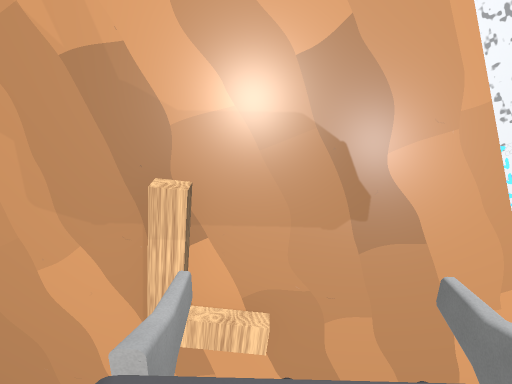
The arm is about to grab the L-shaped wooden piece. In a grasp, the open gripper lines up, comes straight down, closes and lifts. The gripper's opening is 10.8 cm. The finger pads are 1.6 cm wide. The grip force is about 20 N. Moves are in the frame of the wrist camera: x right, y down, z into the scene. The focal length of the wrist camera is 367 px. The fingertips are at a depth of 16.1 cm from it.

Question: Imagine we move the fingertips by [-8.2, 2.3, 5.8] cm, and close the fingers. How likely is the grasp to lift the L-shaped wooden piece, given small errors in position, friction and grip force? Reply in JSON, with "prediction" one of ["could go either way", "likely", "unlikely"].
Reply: {"prediction": "unlikely"}

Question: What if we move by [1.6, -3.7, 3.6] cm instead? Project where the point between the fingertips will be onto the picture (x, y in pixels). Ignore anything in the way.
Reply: [333, 201]

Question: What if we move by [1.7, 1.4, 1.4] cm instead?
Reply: [344, 309]

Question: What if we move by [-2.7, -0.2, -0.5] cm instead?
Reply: [252, 286]

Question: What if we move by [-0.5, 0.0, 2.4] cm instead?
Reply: [297, 275]
